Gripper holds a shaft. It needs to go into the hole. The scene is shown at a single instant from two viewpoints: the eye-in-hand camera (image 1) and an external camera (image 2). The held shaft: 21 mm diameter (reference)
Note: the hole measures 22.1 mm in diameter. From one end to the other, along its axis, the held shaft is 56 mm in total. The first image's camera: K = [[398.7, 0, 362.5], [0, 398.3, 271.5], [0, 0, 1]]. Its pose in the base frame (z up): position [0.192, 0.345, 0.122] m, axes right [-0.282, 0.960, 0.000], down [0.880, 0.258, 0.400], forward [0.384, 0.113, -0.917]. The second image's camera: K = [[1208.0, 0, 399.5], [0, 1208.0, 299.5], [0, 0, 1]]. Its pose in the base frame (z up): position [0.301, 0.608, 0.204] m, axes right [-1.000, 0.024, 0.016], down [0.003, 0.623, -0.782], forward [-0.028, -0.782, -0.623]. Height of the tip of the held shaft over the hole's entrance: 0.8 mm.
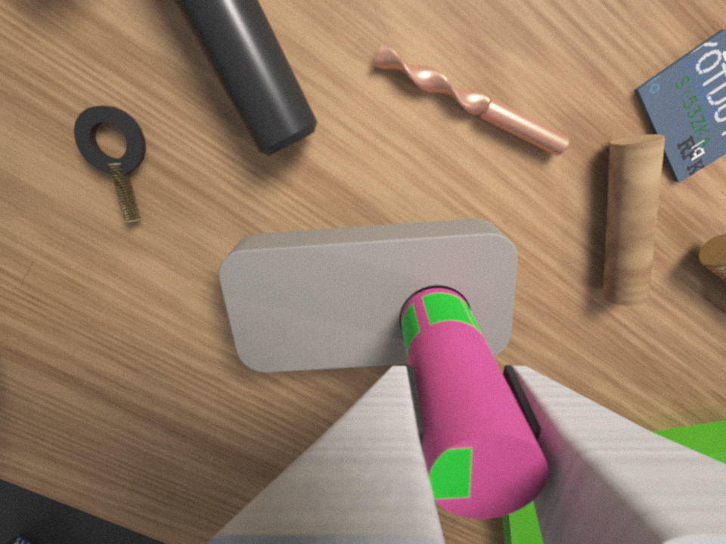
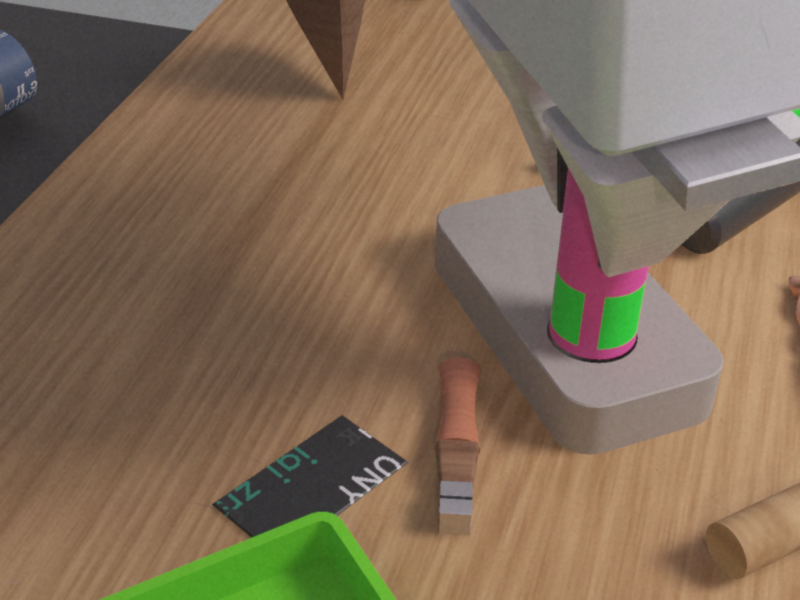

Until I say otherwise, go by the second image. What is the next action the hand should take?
It's lined up and straight, so guide it straight in.

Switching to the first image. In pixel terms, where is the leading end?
(435, 318)

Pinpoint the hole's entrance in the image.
(434, 317)

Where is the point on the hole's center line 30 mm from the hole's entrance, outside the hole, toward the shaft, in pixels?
(455, 381)

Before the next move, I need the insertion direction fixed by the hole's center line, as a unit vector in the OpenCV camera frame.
[0.00, -0.40, 0.92]

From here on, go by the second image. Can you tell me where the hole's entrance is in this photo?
(592, 333)

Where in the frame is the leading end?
(592, 330)

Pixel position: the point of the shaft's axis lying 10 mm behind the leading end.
(597, 298)

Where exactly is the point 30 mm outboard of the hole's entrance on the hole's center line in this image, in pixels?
(607, 232)

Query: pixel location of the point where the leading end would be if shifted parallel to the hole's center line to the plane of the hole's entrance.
(592, 333)

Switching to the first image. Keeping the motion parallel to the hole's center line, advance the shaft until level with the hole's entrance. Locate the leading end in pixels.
(434, 317)

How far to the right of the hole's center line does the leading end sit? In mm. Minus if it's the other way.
0.0
